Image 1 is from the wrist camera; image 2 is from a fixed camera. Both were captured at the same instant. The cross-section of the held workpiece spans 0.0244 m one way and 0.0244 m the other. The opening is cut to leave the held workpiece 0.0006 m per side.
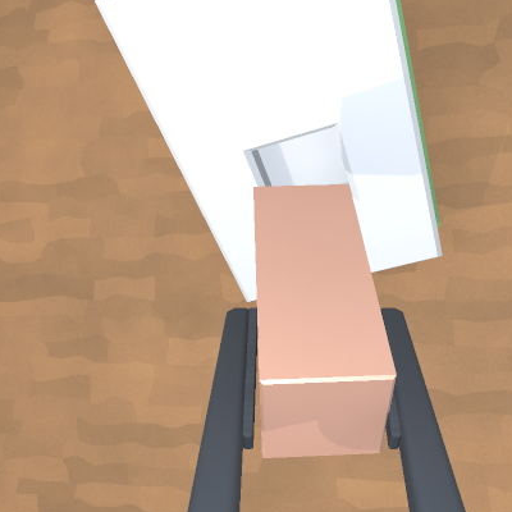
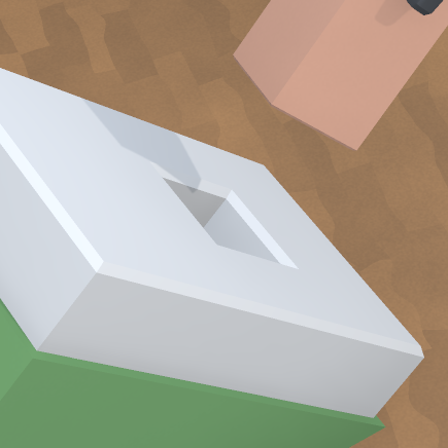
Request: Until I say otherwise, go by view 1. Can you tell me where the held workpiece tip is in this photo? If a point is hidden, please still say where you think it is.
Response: [300, 223]
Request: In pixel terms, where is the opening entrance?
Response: [303, 177]
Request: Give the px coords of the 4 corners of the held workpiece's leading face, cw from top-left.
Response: [255, 187], [346, 184], [340, 256], [258, 258]
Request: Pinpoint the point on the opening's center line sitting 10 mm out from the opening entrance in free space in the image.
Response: [304, 196]
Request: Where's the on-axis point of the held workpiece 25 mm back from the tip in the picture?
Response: [307, 284]
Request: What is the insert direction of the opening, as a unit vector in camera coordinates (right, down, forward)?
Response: [0.00, -0.69, 0.72]
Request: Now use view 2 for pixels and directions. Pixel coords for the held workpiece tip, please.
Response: [292, 104]
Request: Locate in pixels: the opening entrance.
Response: [224, 215]
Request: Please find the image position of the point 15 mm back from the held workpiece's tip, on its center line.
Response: [332, 48]
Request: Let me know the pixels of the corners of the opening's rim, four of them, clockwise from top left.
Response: [158, 168], [230, 192], [289, 262], [217, 240]
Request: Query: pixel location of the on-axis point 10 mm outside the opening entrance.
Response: [251, 181]
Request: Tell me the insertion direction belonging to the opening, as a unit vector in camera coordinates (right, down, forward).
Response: [-0.61, 0.75, 0.25]
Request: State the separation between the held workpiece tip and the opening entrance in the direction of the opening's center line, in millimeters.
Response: 31
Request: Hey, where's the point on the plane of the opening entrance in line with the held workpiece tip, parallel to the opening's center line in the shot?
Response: [209, 211]
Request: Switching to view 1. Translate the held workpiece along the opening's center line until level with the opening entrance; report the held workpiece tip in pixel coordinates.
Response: [298, 163]
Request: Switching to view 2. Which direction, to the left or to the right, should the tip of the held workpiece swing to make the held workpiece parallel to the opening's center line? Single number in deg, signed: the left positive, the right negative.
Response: +2
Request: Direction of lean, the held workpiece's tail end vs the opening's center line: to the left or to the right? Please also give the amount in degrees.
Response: 2° left
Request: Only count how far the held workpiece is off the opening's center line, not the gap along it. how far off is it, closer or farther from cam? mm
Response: closer, 4 mm
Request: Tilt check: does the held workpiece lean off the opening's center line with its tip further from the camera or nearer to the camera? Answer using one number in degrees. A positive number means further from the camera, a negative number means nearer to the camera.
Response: -2
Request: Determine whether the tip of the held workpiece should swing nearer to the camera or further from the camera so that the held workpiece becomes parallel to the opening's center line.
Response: further
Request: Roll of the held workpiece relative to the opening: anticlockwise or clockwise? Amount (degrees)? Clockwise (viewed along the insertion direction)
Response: 18° clockwise
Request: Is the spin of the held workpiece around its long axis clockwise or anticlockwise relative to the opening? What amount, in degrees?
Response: 18° clockwise
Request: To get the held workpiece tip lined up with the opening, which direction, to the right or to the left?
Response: right
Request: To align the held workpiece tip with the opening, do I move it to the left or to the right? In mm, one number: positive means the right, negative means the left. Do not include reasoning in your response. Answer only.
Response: +3
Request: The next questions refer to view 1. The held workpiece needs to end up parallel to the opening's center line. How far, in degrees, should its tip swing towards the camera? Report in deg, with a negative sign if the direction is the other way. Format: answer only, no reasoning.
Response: +1
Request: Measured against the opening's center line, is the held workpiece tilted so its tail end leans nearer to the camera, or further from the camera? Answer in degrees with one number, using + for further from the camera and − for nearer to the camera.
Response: -1
